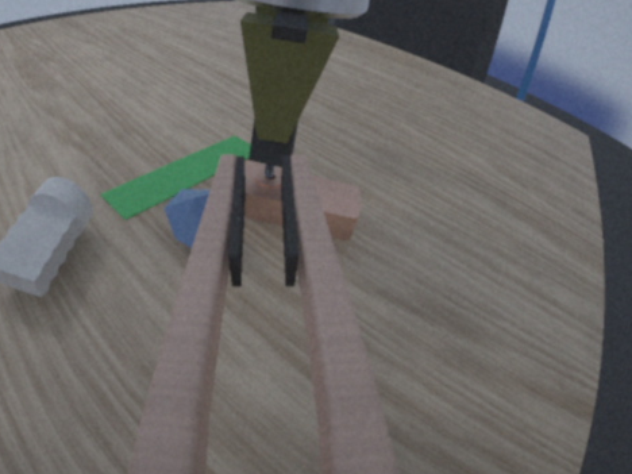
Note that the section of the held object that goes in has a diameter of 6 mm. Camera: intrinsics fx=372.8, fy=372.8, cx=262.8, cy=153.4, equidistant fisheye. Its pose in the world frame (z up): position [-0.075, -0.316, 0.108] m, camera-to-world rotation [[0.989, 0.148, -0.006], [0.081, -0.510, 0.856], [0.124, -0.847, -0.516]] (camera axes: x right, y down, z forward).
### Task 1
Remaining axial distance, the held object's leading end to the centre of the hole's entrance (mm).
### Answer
0.4 mm

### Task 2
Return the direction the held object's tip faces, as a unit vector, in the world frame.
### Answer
[0.00, -0.08, -1.00]

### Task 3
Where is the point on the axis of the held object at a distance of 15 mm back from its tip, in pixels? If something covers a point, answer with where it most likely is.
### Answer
(271, 154)

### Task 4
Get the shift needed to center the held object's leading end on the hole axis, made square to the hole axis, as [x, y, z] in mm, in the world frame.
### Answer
[1.3, 0.0, 0.0]

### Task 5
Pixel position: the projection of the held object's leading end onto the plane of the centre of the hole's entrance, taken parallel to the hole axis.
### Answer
(268, 176)

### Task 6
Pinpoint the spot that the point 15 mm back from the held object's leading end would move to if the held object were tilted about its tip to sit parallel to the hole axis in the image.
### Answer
(271, 155)

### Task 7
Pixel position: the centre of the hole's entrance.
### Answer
(270, 176)

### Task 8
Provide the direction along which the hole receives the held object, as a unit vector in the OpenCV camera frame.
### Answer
[-0.12, 0.85, 0.52]

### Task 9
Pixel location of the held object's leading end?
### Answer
(268, 175)

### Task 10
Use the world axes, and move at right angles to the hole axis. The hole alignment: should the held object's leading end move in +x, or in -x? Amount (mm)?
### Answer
1.3 mm +x

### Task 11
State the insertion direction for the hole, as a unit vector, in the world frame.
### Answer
[0.00, 0.00, -1.00]
